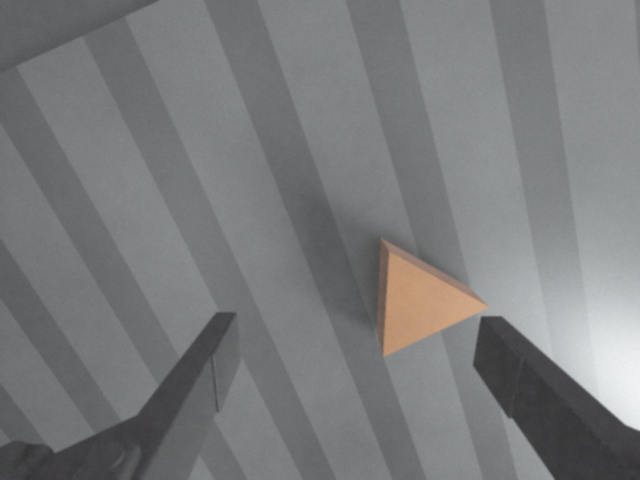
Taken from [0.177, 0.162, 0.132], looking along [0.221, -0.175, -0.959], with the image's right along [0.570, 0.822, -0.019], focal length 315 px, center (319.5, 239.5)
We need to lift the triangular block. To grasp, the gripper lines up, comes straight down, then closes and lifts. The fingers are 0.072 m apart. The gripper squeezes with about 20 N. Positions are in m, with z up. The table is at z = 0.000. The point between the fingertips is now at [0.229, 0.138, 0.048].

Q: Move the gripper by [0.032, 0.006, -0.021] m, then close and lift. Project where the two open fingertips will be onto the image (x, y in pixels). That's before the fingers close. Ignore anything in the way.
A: [317, 357] and [504, 360]

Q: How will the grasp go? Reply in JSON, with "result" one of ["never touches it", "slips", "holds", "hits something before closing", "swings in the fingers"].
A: {"result": "never touches it"}
